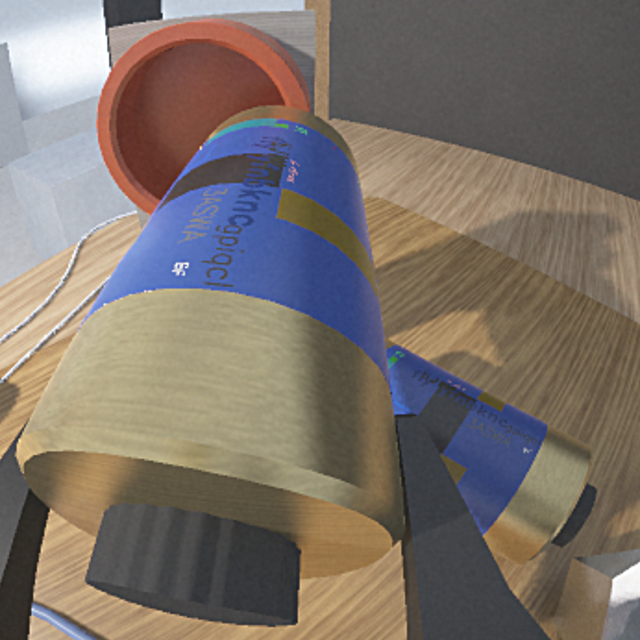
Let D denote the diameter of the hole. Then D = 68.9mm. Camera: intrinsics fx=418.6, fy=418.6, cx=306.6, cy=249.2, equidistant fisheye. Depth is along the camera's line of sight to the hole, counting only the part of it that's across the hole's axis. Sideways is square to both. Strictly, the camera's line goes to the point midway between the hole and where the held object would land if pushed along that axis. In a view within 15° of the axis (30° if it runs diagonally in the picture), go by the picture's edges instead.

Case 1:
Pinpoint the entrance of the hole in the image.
(197, 135)
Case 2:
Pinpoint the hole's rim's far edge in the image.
(172, 209)
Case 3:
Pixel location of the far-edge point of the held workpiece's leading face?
(249, 241)
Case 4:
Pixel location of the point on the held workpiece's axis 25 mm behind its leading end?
(269, 215)
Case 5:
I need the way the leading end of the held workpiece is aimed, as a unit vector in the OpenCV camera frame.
[0.04, -0.56, 0.83]
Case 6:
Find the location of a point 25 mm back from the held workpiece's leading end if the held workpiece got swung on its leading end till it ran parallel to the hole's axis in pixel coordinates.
(271, 214)
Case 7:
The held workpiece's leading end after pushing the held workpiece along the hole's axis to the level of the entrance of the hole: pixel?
(277, 182)
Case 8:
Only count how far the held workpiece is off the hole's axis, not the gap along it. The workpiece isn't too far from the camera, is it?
Yes, it is.
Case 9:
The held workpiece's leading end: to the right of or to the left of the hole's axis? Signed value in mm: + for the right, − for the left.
34.6
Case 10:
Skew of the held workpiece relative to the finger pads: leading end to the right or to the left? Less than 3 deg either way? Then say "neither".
neither
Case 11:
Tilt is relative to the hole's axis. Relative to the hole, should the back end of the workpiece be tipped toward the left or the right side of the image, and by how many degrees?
Toward the right side, 2 degrees
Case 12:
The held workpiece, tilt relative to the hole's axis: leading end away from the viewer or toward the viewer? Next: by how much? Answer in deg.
1 deg toward
